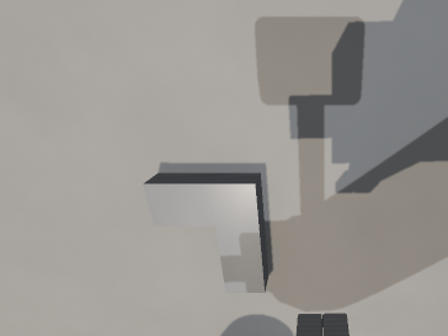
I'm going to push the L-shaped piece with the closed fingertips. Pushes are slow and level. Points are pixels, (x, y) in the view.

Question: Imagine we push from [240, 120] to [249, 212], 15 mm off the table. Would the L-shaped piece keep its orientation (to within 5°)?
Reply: No.
